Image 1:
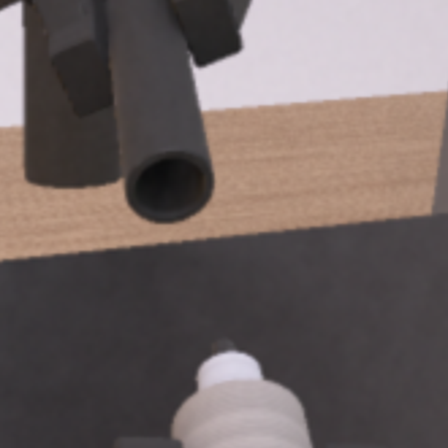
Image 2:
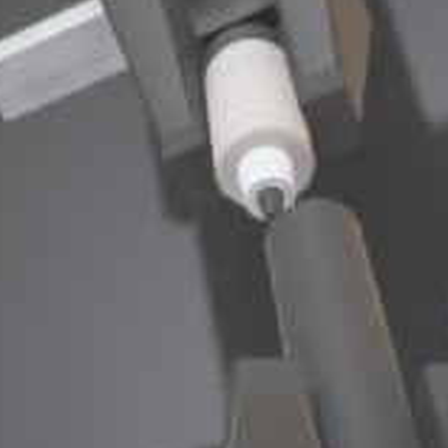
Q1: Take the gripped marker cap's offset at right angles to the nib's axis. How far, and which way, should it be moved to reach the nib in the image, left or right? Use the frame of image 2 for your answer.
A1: 4.3 mm left

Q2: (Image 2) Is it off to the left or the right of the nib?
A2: right

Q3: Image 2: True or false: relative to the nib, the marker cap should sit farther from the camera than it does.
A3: True

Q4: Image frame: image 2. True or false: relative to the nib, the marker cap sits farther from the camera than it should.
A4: False

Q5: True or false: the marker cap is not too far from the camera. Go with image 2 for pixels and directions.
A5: True
